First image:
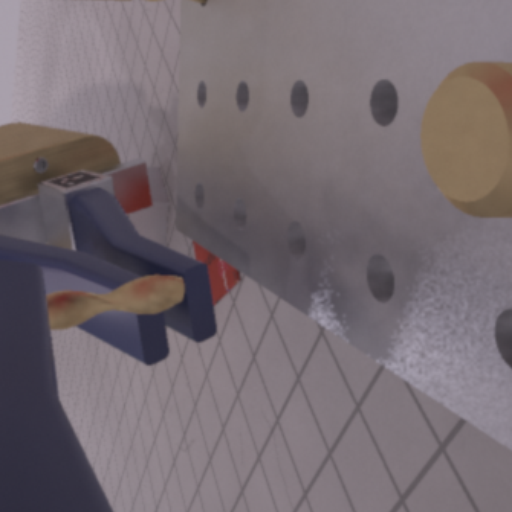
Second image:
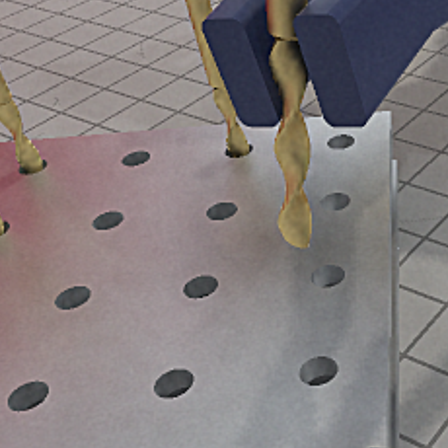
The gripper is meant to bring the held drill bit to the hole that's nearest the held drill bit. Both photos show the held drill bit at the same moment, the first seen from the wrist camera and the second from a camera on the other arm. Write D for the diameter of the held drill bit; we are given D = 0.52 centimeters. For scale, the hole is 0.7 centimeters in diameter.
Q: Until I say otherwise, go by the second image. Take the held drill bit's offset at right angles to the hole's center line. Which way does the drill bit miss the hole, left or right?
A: right

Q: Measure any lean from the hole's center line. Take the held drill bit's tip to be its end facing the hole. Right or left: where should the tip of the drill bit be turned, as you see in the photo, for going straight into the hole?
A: right

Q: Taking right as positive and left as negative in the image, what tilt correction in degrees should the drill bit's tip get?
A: 9°
